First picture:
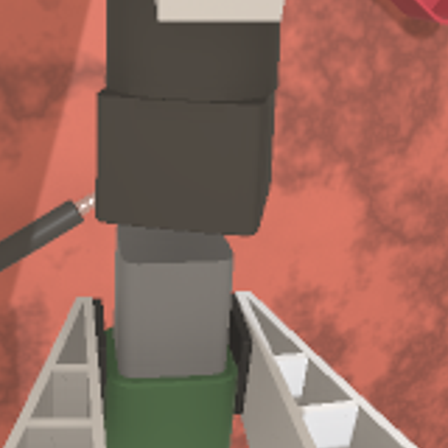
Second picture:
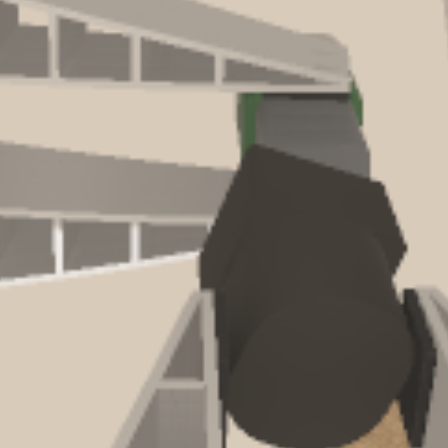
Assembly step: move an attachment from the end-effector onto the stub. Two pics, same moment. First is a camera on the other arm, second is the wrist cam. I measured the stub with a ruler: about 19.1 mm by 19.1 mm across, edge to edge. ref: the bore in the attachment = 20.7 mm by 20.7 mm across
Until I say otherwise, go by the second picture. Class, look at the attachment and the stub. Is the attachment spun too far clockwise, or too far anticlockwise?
clockwise
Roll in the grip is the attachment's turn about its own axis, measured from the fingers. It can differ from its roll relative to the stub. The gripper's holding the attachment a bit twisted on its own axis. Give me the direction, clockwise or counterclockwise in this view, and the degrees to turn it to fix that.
Counterclockwise, 19°
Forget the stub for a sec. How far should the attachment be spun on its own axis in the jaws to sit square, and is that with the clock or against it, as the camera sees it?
19 degrees against the clock
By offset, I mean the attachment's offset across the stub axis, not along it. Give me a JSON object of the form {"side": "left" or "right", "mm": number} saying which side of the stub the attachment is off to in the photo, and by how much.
{"side": "left", "mm": 5.4}
